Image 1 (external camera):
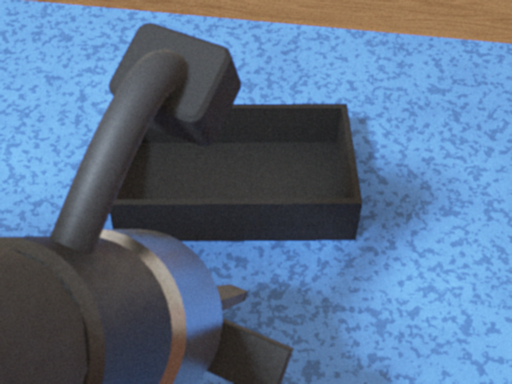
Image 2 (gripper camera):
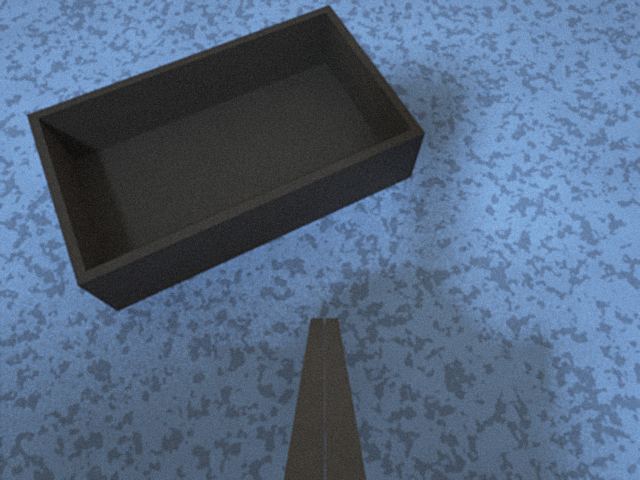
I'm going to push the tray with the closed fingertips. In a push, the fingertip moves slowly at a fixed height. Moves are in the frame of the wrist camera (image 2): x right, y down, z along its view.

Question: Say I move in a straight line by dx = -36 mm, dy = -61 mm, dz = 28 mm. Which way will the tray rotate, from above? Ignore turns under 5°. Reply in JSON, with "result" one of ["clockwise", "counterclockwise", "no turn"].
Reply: {"result": "no turn"}
